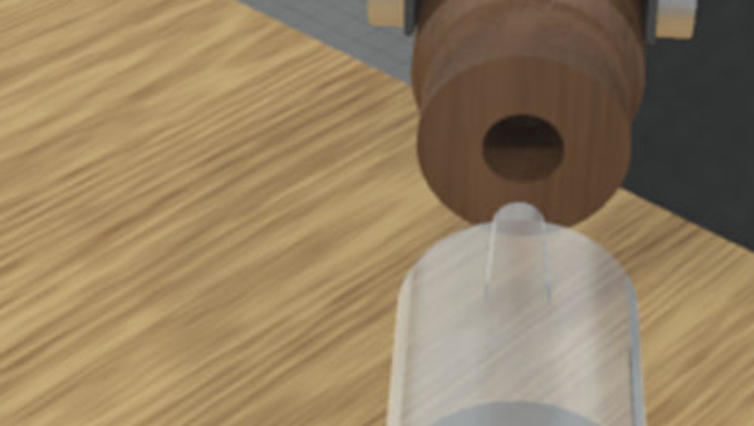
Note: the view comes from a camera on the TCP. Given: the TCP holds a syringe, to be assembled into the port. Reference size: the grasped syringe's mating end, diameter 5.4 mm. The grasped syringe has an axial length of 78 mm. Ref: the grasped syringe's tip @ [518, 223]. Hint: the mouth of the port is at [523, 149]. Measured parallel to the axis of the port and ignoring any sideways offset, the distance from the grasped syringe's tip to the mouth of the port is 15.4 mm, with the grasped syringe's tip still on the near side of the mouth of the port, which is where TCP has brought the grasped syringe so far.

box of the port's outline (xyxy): [482, 114, 564, 183]
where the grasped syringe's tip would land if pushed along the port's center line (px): [524, 124]
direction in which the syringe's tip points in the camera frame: [0.04, -0.65, 0.76]

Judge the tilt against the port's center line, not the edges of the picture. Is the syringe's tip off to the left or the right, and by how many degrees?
The left, 2°
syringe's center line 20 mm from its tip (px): [516, 376]

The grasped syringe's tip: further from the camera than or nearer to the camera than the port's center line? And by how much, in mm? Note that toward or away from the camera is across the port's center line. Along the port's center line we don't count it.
nearer, 3 mm

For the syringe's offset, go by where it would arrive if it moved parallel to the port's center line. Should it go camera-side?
No.
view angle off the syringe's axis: 36 degrees
